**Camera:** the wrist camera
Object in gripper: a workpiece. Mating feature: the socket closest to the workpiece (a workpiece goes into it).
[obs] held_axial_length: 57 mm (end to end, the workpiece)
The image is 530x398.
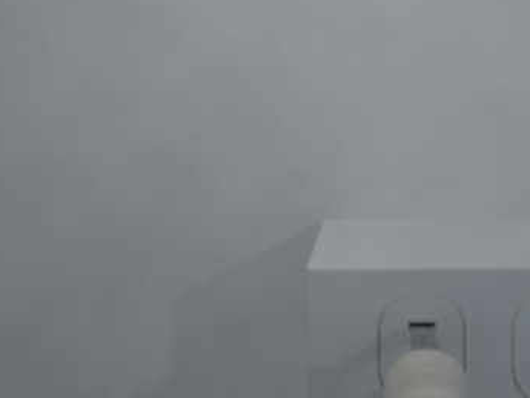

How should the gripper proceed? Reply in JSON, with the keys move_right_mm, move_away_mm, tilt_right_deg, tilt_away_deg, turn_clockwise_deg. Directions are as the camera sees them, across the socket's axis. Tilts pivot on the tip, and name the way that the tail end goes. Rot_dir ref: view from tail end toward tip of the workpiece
{"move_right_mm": 0.0, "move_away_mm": 0.0, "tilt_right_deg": 0, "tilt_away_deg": 0, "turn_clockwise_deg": 0}
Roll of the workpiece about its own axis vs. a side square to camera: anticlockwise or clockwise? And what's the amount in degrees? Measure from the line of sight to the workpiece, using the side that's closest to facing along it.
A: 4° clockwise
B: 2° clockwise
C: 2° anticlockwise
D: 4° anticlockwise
A
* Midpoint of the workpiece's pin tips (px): (422, 354)
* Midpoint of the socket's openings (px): (421, 350)
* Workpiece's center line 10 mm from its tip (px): (424, 383)
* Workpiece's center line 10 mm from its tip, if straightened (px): (424, 383)
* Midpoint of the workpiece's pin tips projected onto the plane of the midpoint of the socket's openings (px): (422, 350)
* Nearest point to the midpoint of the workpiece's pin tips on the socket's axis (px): (422, 354)
